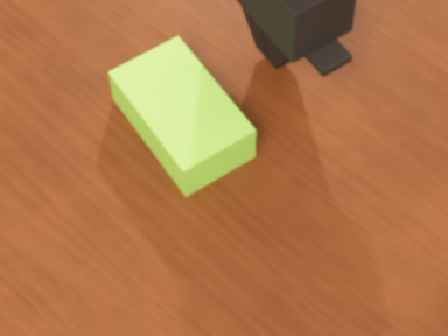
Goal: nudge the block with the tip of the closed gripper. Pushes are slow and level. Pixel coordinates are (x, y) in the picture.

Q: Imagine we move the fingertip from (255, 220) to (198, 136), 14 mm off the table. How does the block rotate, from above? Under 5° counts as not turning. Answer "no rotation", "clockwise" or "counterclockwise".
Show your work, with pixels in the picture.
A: In the picture, it goes mostly up.
The center of mass is at (181, 114).
The push's line passes through the center of mass.
Pushing up, through the center of mass, slides it with almost no turn.
Answer: no rotation
